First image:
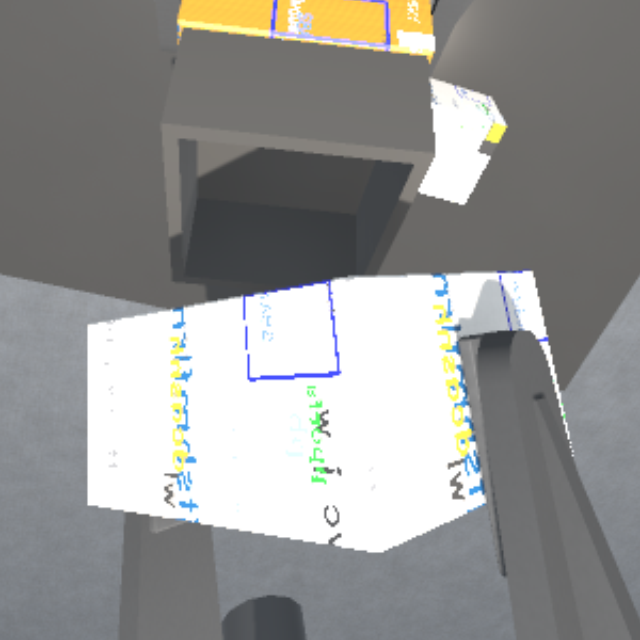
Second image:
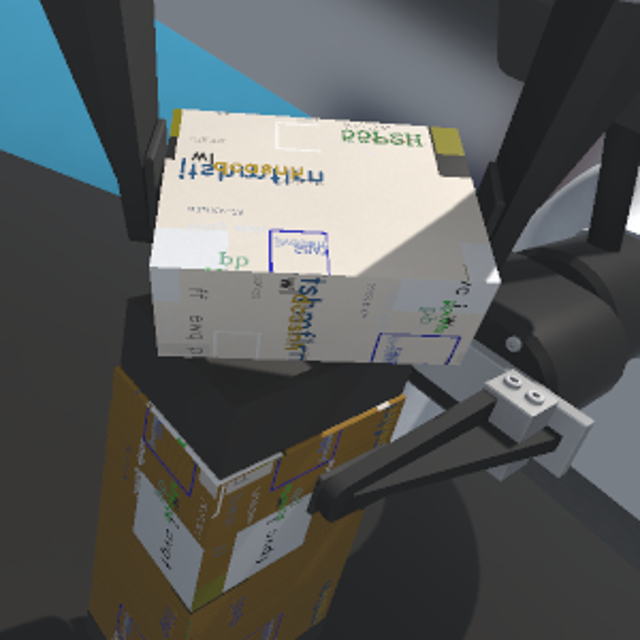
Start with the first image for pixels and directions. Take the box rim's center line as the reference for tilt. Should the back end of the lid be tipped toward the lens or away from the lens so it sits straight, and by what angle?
Toward the lens, 19°

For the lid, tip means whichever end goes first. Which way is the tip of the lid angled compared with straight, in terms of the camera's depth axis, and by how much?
Toward the camera, 19°

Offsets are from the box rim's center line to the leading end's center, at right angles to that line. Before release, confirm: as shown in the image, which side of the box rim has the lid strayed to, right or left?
Right

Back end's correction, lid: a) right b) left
b
